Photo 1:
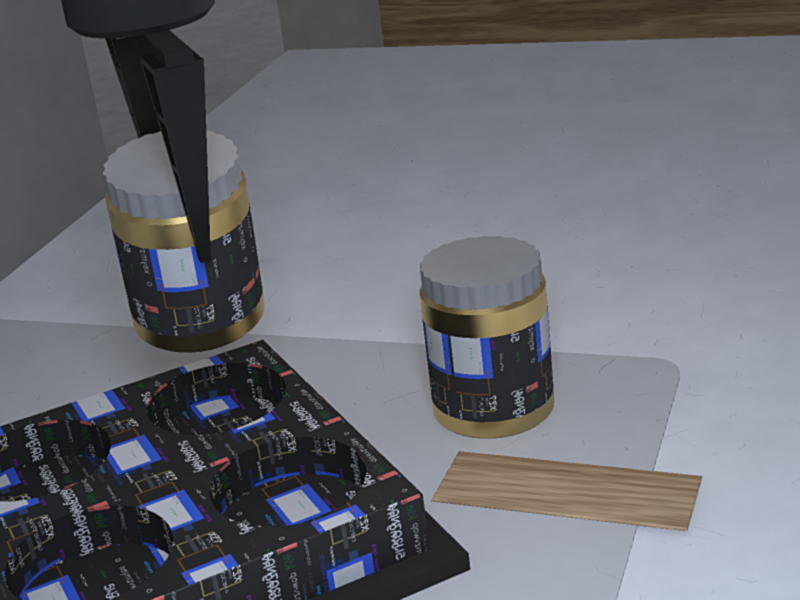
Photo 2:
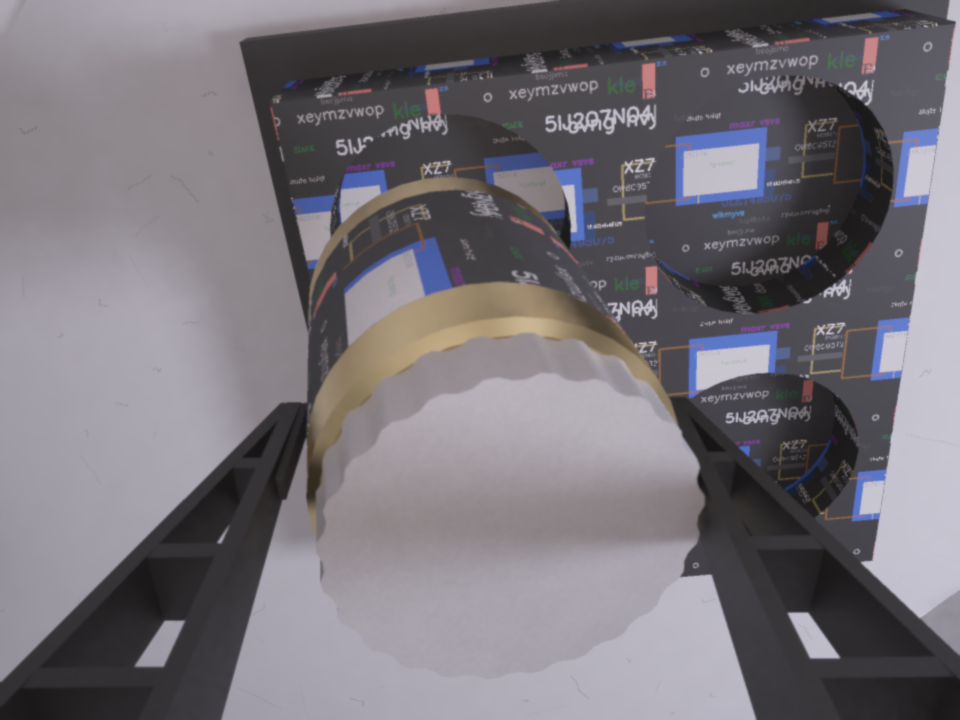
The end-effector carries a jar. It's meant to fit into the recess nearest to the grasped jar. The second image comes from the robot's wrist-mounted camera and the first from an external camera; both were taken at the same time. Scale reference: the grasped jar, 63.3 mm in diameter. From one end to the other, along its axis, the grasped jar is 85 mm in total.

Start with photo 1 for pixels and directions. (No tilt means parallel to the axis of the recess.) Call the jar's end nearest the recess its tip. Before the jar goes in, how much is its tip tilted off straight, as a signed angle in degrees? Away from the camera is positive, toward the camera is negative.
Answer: +9.6°

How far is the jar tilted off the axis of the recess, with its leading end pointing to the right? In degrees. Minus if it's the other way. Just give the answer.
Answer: -0.4

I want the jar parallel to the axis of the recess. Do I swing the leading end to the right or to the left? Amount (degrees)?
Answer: Right, 0.4°

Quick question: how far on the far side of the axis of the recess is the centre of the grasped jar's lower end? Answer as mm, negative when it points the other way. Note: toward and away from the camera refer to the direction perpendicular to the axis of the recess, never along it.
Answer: 0.6

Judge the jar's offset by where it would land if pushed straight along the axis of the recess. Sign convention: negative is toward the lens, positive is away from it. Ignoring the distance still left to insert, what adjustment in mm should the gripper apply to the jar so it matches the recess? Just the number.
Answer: -0.6

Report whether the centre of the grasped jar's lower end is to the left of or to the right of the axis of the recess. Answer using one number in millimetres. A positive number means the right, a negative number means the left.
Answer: -0.1

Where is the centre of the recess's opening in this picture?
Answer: (216, 397)

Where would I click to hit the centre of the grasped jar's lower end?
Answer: (199, 315)

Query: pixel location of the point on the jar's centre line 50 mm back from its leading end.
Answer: (183, 227)

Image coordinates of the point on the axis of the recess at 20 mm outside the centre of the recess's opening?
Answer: (209, 362)

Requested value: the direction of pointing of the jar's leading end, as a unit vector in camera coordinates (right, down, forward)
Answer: [0.07, 0.81, 0.58]

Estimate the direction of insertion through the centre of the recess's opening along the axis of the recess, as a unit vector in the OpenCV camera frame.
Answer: [0.11, 0.89, 0.43]

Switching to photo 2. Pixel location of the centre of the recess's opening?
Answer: (450, 236)

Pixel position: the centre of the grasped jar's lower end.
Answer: (443, 303)

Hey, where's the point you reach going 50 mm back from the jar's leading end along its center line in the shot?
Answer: (478, 417)

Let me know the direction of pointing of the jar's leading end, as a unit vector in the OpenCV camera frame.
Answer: [-0.17, -0.49, 0.86]

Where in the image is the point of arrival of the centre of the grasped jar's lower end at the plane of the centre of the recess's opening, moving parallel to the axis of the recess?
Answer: (448, 236)

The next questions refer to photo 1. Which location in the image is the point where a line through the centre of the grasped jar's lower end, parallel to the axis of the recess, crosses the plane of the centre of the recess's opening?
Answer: (216, 396)
